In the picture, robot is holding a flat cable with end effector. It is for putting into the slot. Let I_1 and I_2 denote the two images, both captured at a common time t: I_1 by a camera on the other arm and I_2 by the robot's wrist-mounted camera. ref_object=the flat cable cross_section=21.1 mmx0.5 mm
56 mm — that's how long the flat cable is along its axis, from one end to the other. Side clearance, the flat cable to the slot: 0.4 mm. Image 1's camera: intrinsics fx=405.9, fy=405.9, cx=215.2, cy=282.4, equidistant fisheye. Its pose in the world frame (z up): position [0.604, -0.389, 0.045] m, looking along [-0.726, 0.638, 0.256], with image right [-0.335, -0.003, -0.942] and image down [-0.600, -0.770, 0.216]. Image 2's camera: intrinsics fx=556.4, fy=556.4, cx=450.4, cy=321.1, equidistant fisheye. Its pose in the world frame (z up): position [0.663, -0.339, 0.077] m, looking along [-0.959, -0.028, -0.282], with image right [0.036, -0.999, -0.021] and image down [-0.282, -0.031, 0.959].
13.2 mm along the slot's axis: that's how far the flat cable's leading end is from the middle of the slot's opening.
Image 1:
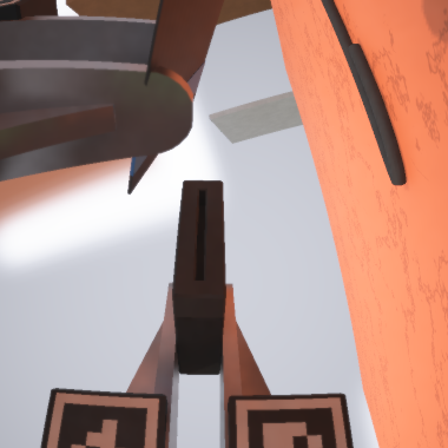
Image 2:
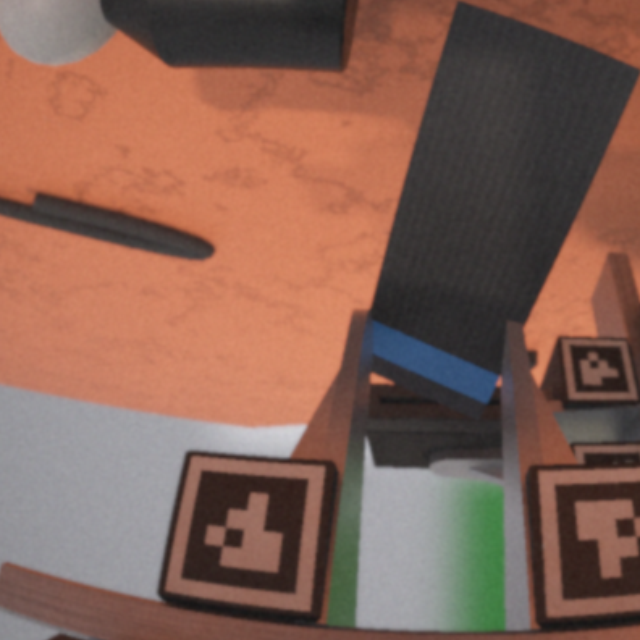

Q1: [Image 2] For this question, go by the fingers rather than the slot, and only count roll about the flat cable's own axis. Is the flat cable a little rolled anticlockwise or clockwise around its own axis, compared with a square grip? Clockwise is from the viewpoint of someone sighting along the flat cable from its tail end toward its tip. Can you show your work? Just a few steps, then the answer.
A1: Across its tip, its midline runs from (358, 365) to (476, 418)
Square in the fingers, that would run from (353, 378) to (478, 404)
So it's rolled about 17° clockwise
So: clockwise
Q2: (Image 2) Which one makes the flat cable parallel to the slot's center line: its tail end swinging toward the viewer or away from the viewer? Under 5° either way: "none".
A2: toward
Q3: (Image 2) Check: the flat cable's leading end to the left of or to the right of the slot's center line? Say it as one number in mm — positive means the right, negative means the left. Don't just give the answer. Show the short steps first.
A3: Tip at (416, 392), slot at (439, 401)
Gap along the axis ≈ 13.2 mm
Pushed straight in, it lands at (419, 430)
Its miss has a component of 21.4 px to the left
Scale that way ≈ 5.58 px/mm
Offset = 21.4 / 5.58 = 3.8 mm
So: -3.8
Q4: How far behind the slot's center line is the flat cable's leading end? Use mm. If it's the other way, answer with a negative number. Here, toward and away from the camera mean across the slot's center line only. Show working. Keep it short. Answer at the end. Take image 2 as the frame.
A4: Image 2: tip at (416, 392), slot at (439, 401)
Image 1: tip at (162, 146), slot at (201, 228)
Let g be the gap along the axis, d the offset away from image 2's camera, and s the offset to the right in image 2
s ≈ -3.8 mm
In image 2 it looks 1.4 mm out along the axis: 0.49 g + 0.87 d + 0.03 s = 1.4
In image 1 it looks 12.3 mm out along the axis: 0.75 g + 0.02 d - 0.66 s = 12.3
Solving: g = 13.2 mm, d = -5.7 mm
So: -5.7
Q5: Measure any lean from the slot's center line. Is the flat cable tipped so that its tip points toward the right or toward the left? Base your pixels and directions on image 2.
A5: Its tip points toward the left.
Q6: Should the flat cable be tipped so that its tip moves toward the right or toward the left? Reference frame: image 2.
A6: Its tip should move toward the right.
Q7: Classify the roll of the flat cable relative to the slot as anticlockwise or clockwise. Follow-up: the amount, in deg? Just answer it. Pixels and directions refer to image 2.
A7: 19° clockwise
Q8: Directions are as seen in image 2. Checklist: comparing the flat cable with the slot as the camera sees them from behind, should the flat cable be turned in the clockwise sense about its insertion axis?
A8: No
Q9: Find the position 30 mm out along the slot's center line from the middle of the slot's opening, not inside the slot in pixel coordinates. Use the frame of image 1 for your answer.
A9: (203, 44)
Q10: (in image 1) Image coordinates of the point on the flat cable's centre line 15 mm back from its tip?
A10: (181, 65)
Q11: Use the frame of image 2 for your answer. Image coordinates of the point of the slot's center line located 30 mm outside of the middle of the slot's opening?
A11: (441, 293)
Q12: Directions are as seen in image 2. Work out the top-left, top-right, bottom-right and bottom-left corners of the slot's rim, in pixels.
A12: (380, 397), (499, 399), (499, 405), (380, 402)
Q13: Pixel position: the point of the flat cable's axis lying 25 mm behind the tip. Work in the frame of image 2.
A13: (464, 262)
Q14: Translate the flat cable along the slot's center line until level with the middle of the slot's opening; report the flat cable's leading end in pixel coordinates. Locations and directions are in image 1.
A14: (166, 213)
